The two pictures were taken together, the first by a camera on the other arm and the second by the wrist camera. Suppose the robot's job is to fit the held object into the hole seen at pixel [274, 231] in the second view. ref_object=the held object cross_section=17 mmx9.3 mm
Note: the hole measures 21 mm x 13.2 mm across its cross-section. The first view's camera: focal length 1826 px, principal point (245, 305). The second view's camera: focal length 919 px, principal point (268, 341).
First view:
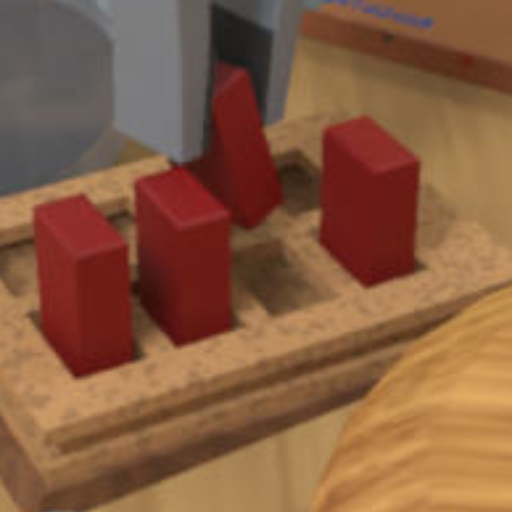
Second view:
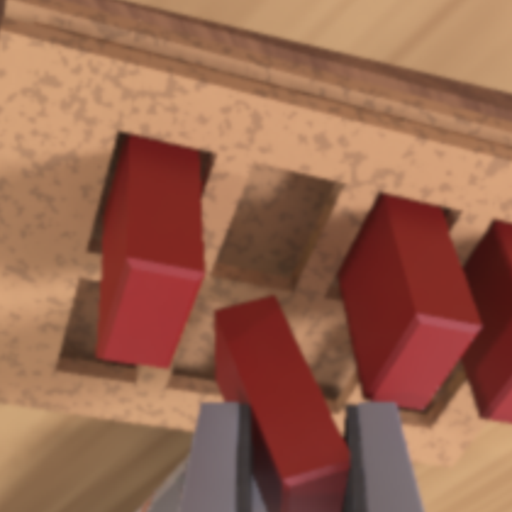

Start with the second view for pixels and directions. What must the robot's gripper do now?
Swing the held object's rear end 14° left and 7° toward the camera, pivoting on its tip. Turn it 19° clockwise, as seen from its rear end. Move the held object 6.4 mm right and 14.7 mm toward the camera. Then guide it straight in.
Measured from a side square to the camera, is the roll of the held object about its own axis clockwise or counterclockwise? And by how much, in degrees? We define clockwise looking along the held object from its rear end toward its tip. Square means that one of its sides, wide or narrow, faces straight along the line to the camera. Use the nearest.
clockwise, 14°
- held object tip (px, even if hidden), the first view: (234, 205)
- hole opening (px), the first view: (276, 276)
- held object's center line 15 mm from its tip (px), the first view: (213, 140)
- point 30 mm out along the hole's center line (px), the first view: (279, 126)
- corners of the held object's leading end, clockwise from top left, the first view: (189, 205), (217, 180), (279, 205), (251, 231)
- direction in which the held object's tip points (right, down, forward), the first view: [0.23, 0.72, 0.66]
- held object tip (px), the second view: (242, 336)
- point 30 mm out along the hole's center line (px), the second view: (298, 392)
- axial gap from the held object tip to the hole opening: 5.6 mm
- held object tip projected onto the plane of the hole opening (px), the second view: (240, 309)
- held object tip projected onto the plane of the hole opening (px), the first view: (234, 232)
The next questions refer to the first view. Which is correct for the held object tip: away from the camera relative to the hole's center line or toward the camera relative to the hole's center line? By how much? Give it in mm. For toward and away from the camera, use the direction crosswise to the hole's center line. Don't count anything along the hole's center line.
away, 14.0 mm
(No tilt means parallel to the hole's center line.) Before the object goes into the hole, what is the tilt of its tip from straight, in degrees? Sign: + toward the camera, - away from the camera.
-7°
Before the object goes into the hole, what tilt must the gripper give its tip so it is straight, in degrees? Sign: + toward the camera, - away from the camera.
+7°
